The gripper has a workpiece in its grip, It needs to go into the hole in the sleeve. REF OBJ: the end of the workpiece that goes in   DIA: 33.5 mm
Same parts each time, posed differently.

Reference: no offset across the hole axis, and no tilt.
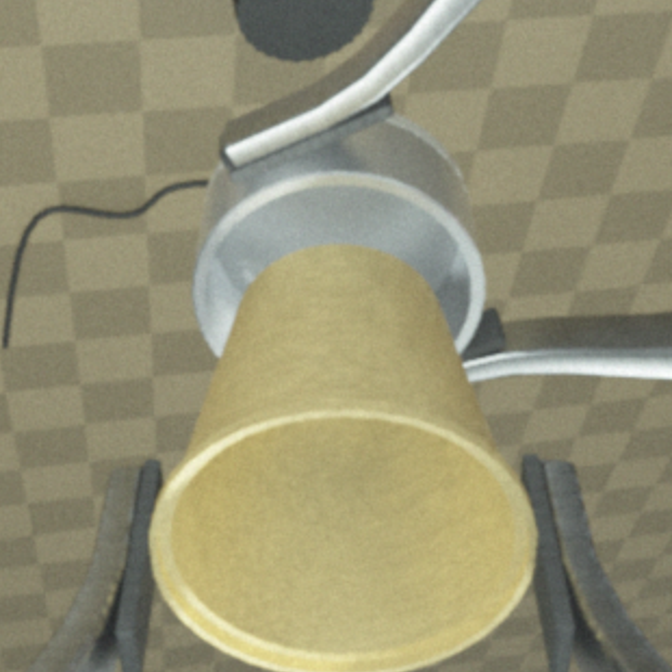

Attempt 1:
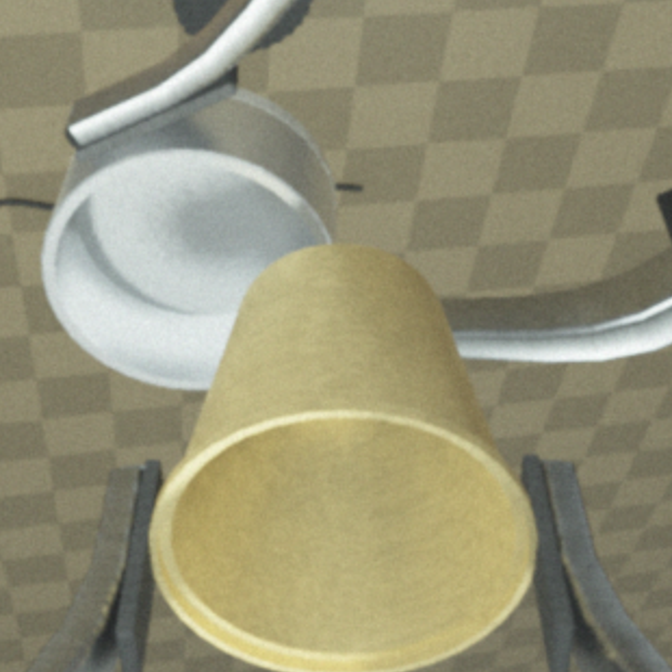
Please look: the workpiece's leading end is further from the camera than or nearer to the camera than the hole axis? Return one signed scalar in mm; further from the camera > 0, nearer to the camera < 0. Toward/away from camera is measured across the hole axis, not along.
2
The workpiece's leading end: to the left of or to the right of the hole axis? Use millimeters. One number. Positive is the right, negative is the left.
25
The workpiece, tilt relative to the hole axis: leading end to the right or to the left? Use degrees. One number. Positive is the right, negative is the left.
0.3
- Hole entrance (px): [189, 278]
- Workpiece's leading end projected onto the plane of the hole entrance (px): [339, 297]
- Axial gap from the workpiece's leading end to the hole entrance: 8 mm

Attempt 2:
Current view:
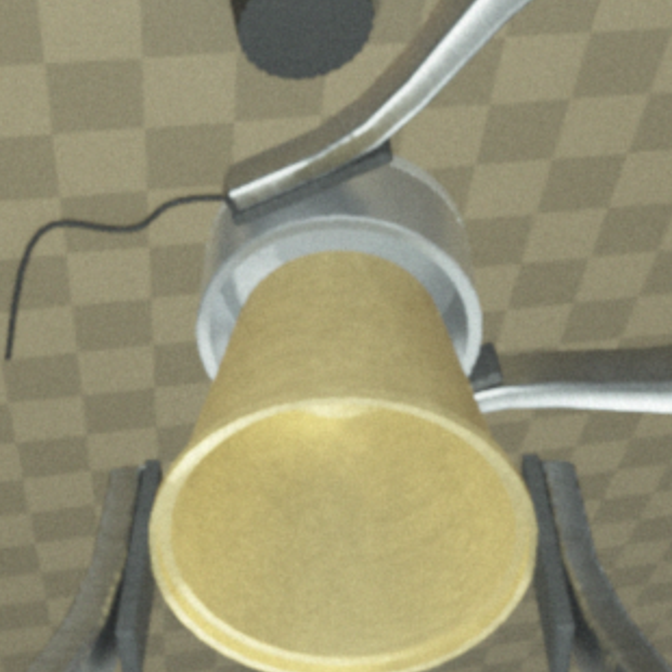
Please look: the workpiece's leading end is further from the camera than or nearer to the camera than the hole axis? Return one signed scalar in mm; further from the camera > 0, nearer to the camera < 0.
-7
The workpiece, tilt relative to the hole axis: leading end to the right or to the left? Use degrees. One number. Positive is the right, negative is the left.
0.0
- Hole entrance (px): [338, 336]
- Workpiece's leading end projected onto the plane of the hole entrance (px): [338, 303]
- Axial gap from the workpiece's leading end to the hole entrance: 9 mm

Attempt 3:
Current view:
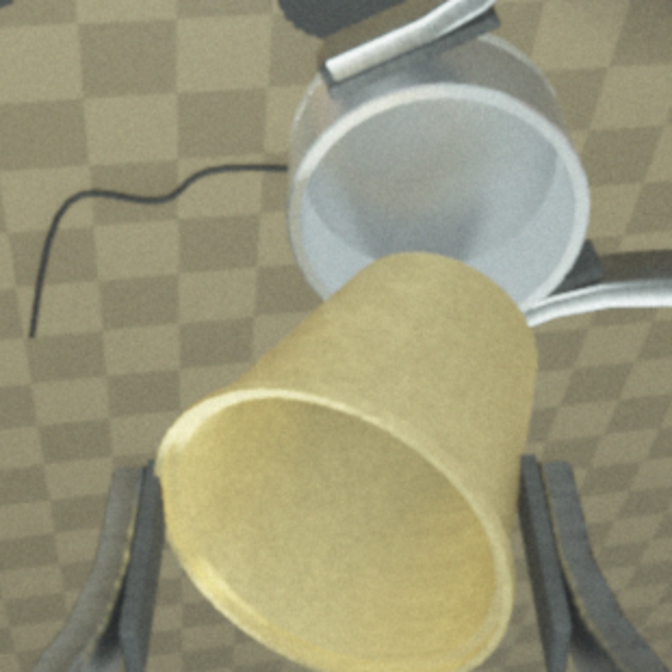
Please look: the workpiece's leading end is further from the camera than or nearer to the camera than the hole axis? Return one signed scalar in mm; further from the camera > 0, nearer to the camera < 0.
15
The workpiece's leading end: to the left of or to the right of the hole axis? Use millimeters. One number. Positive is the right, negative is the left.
-3
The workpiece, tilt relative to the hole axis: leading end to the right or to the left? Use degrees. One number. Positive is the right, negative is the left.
22.1
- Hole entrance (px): [437, 220]
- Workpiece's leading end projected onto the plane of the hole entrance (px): [428, 297]
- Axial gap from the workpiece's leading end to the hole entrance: 12 mm
